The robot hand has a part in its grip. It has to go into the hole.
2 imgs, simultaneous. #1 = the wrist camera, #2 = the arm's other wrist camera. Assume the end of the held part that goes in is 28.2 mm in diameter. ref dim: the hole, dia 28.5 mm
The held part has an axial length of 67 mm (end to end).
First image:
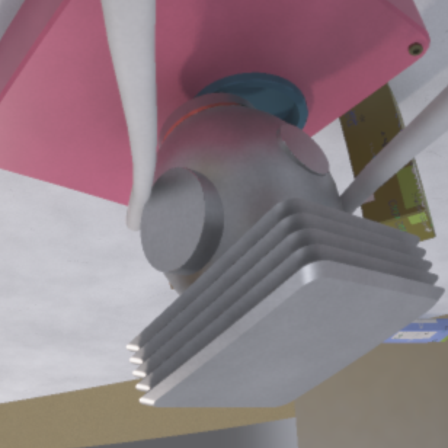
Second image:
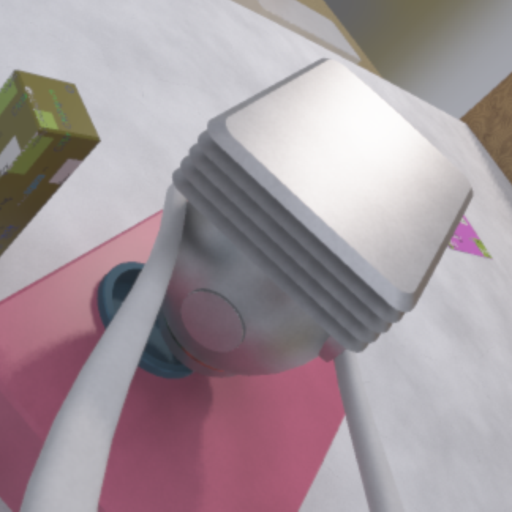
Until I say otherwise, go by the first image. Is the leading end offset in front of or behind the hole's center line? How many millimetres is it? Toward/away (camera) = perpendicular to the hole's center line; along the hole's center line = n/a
In front, 4.0 mm
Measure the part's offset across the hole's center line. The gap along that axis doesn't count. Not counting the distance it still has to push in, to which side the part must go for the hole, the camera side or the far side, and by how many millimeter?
To the far side, 4.0 mm.
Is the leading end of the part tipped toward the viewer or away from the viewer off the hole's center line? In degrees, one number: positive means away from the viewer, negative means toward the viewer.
4
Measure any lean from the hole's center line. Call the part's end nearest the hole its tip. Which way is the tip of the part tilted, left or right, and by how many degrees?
Left, 12 degrees
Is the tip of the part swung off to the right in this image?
No.
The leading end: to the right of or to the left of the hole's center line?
Left
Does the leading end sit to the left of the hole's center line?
Yes
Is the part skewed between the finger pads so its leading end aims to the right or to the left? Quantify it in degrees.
Left, 11 degrees
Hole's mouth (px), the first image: (248, 121)
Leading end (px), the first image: (207, 130)
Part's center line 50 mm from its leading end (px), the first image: (272, 288)
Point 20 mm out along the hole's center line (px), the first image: (258, 182)
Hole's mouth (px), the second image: (158, 315)
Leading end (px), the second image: (206, 331)
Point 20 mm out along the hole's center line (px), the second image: (209, 271)
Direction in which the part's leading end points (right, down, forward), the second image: [-0.50, 0.68, 0.54]
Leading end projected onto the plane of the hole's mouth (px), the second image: (195, 339)
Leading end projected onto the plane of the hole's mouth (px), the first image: (206, 117)
